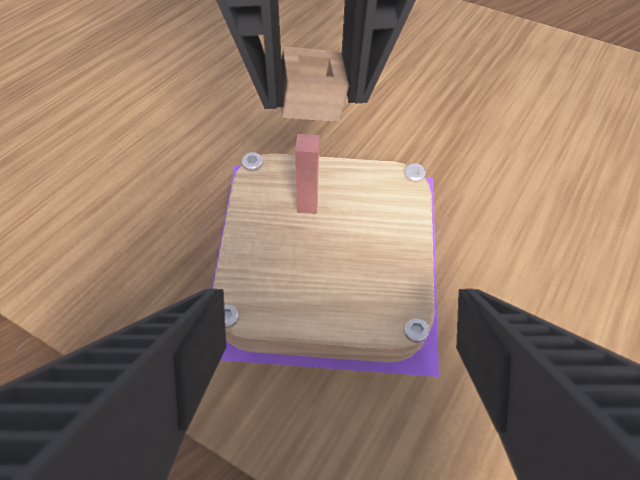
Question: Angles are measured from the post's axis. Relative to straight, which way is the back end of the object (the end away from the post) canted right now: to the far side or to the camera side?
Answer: Far side
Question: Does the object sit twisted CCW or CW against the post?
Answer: It sits twisted 10° CCW.
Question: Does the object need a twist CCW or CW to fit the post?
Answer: It needs a 10° twist CW.
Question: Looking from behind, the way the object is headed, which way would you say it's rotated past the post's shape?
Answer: Counterclockwise.
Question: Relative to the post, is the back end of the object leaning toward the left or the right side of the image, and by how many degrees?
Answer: Toward the right side, 9 degrees
